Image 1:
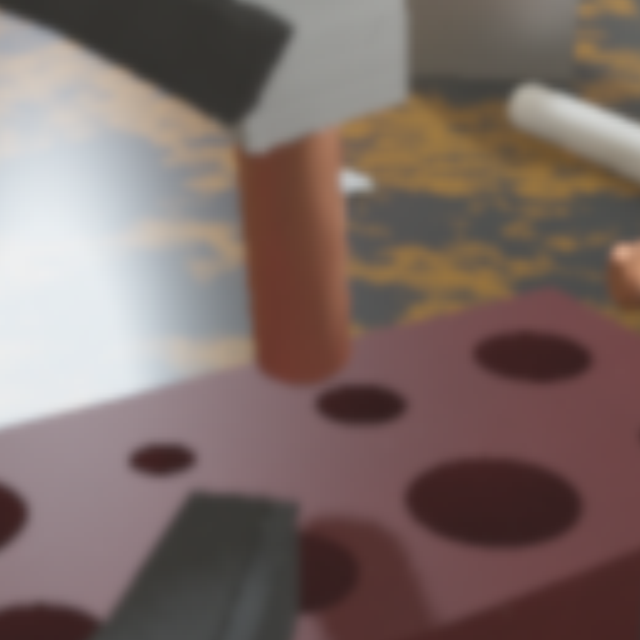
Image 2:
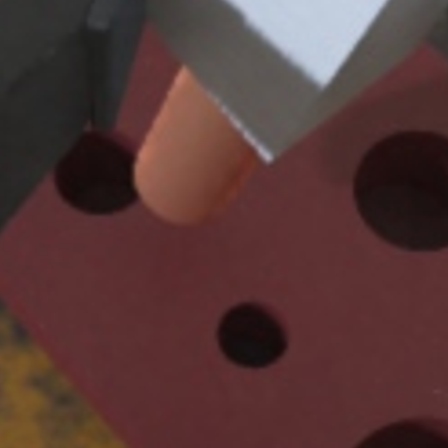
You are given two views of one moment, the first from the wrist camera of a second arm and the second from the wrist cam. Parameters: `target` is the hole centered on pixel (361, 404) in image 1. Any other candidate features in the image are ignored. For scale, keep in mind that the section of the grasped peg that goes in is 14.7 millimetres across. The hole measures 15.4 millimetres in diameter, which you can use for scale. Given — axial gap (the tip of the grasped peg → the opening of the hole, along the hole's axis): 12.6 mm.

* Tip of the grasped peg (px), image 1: (303, 364)
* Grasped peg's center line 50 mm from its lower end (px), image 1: (281, 68)
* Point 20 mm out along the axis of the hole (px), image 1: (362, 290)
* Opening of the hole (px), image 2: (100, 171)
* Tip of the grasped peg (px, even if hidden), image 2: (181, 182)
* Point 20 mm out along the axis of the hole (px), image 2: (92, 114)
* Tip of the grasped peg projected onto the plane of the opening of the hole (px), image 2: (181, 214)
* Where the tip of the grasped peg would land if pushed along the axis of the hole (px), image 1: (303, 437)
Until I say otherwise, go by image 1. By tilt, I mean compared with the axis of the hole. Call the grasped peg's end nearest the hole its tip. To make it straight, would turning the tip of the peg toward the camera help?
Yes
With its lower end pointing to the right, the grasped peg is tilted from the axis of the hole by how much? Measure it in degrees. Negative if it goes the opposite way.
3
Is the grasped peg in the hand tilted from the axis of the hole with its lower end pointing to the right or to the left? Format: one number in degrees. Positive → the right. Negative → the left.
3
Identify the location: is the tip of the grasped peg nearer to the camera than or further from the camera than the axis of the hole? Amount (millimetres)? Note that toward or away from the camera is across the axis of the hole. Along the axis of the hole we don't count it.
Nearer, 11 mm
